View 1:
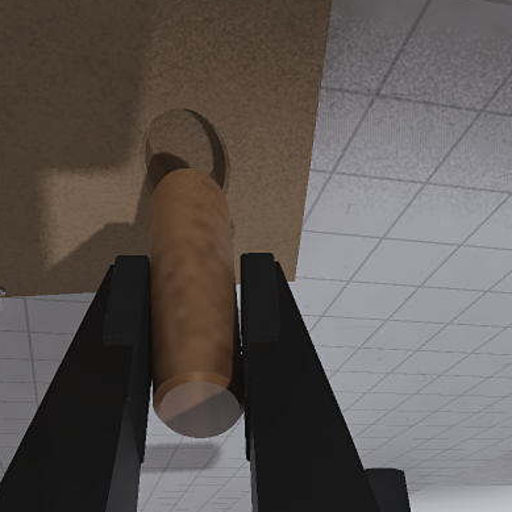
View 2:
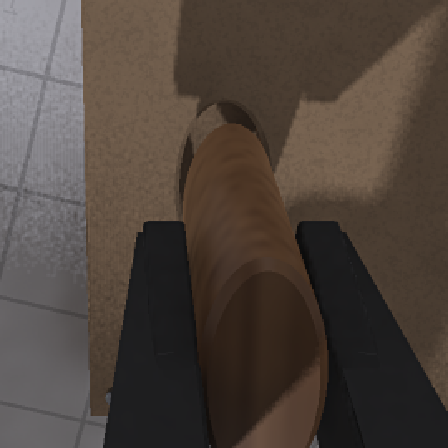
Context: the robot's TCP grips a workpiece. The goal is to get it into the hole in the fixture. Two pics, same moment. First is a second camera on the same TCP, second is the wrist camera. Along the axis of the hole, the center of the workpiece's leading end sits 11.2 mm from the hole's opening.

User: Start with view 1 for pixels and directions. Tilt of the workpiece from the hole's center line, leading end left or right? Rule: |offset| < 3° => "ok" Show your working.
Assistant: Leading end at (190, 217)
30 mm back along its center line: (197, 346)
If it were straight, that would be at (194, 347)
The difference has a component of 3.0 px right
At about 5.24 px/mm, that's 3.0 / 5.24 = 0.6 mm
Its rear end leans asin(0.6 / 30) = 1° that way, so its leading end points left
=> ok
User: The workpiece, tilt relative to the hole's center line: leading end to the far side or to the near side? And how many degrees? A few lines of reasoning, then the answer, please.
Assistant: If it were straight, the workpiece would be seen about 55° from end-on
It's seen about 54° from end-on
Its rear end leans 55 - 54 = 1° to the near side, so its leading end points to the far side
=> Far side, 1°
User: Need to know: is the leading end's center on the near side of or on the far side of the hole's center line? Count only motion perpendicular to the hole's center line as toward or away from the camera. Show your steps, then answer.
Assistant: View 1: leading end at (190, 217), hole at (186, 171)
View 2: leading end at (228, 209), hole at (223, 188)
Let g be the gap along the axis, d the offset away from view 1's camera, and s the offset to the right in view 1
s ≈ 0.6 mm
In view 1 it looks 9.6 mm out along the axis: 0.77 g + 0.63 d = 9.6
In view 2 it looks 3.8 mm out along the axis: 0.48 g - 0.84 d - 0.26 s = 3.8
Solving: g = 11.1 mm, d = 1.6 mm
=> Far side
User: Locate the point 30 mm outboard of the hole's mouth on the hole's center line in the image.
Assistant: (189, 292)
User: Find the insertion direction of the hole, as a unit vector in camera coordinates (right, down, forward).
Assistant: [-0.06, -0.90, 0.44]
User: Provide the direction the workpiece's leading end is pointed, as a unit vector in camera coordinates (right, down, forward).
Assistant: [-0.07, -0.89, 0.44]
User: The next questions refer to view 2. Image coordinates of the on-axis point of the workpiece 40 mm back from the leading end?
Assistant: (260, 365)
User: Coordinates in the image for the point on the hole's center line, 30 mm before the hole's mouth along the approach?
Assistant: (246, 279)
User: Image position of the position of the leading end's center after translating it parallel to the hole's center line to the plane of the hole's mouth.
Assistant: (221, 180)
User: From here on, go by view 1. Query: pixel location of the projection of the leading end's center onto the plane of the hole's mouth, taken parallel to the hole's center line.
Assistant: (189, 175)
